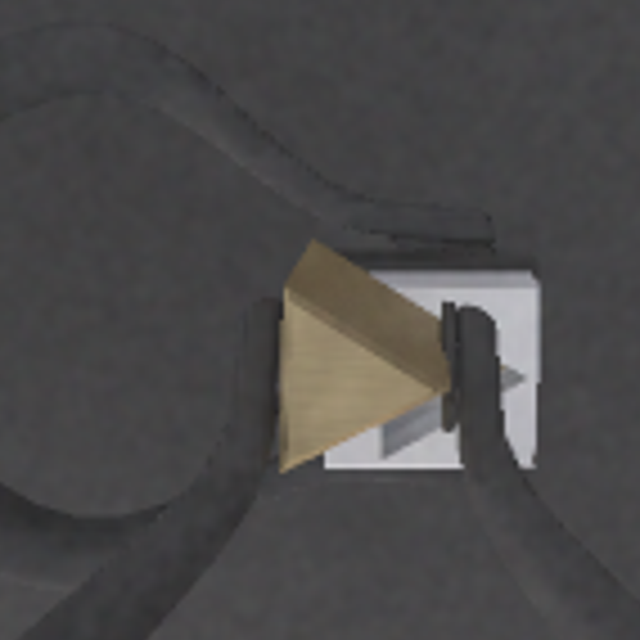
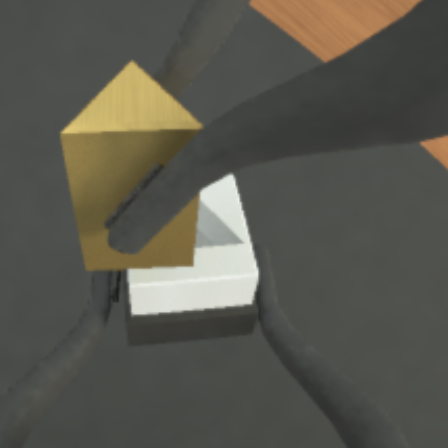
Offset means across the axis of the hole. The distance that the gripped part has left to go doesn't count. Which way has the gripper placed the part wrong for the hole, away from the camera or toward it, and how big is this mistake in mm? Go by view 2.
Toward the camera, 10.7 mm.
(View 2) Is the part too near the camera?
Yes
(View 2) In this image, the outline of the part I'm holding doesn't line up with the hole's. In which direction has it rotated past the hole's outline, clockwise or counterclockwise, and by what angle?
Clockwise, 3°.
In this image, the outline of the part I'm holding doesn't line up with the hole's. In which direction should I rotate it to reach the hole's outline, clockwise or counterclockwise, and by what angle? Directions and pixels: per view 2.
Counterclockwise, 3°.
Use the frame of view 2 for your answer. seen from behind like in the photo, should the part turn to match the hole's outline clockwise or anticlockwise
anticlockwise
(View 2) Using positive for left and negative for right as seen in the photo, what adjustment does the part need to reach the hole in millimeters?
-9.1 mm
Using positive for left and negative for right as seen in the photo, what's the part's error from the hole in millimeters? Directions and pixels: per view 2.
+9.1 mm
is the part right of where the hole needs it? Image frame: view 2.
no
